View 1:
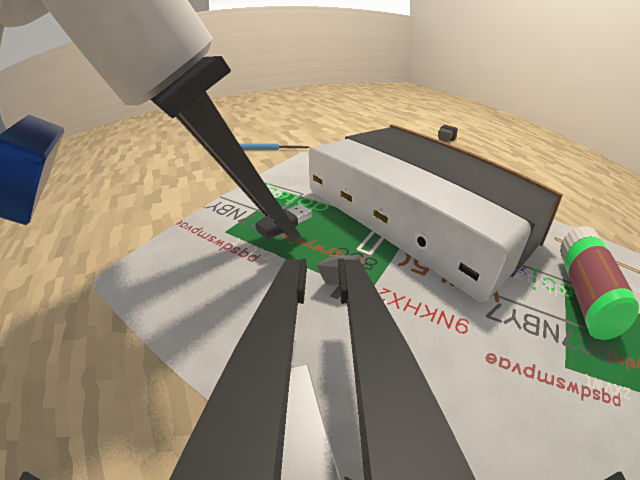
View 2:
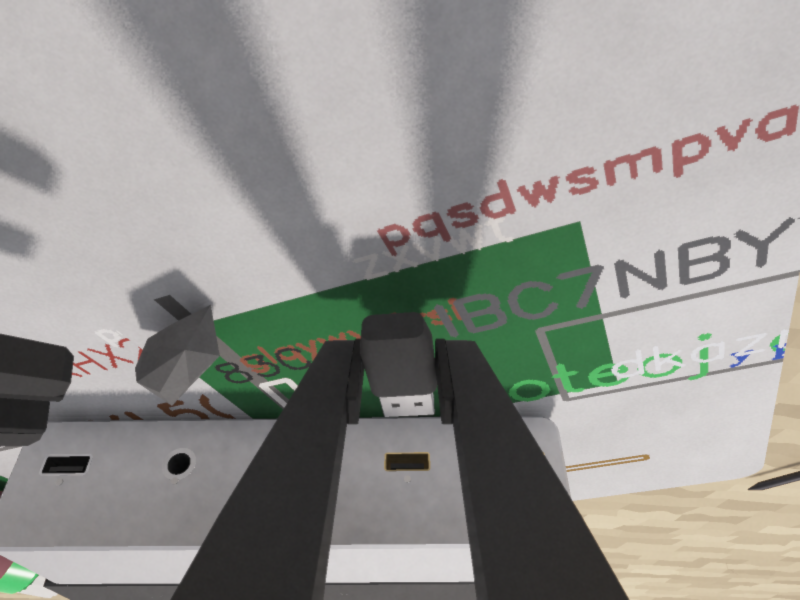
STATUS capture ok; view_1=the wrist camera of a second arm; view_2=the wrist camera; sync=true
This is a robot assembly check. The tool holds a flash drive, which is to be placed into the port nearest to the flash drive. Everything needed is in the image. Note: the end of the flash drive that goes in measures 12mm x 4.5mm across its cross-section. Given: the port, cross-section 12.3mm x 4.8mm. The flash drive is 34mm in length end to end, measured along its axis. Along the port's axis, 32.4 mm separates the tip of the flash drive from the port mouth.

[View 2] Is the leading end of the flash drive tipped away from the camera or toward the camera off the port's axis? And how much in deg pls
0°

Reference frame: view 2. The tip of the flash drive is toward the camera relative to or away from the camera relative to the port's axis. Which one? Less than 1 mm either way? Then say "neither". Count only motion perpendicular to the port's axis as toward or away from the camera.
neither

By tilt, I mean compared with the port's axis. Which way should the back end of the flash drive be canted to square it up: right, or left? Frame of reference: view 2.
It should be canted right.
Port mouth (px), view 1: [346, 196]
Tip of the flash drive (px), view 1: [306, 210]
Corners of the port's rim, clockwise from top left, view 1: [340, 189], [352, 196], [352, 202], [340, 195]
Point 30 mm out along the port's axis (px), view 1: [310, 209]
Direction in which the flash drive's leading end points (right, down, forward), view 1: [0.74, -0.39, 0.54]
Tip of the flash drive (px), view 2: [409, 407]
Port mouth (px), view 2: [407, 461]
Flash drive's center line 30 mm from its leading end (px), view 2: [394, 337]
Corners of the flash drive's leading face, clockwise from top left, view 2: [384, 400], [433, 398], [434, 414], [384, 417]
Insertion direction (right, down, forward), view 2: [0.02, 0.62, 0.78]
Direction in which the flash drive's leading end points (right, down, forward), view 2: [0.11, 0.62, 0.78]
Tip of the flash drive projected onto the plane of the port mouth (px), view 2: [410, 462]
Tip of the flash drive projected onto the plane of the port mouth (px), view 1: [345, 195]
